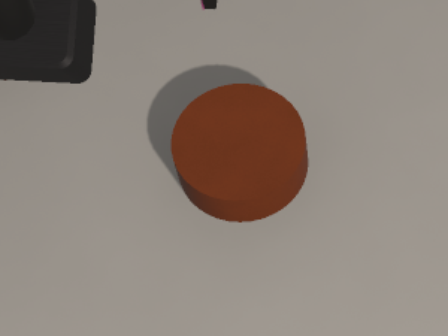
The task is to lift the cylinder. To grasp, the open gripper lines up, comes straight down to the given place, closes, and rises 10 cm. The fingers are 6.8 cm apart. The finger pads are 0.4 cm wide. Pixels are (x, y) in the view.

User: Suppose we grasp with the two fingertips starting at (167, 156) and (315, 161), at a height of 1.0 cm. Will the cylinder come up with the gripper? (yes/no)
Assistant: yes
